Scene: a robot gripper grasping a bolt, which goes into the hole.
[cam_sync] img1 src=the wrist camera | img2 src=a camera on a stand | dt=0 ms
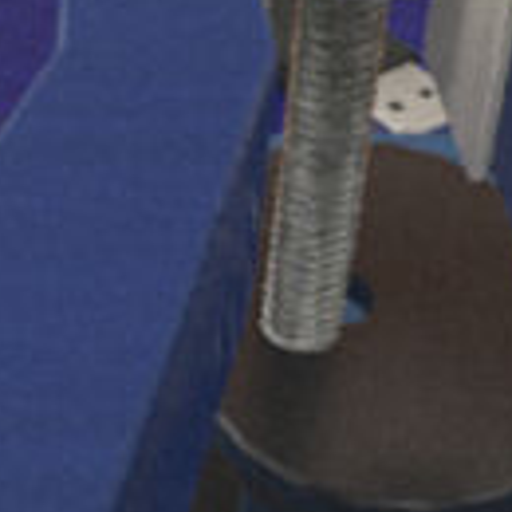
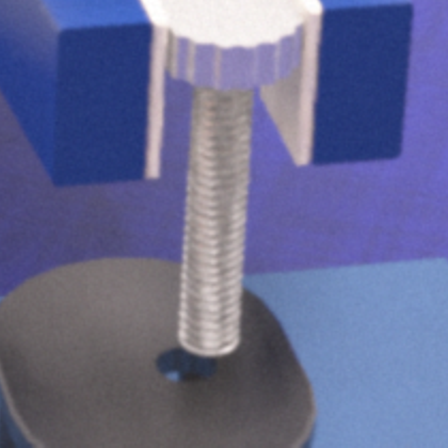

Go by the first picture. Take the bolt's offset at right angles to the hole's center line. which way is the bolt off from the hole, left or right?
left
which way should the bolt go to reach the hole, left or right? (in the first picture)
right
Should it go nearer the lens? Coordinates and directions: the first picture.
No
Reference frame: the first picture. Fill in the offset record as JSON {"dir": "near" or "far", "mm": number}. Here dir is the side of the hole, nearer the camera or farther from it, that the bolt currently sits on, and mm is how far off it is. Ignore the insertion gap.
{"dir": "near", "mm": 4}
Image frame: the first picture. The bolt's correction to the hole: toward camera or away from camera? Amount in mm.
Away from camera, 4 mm.
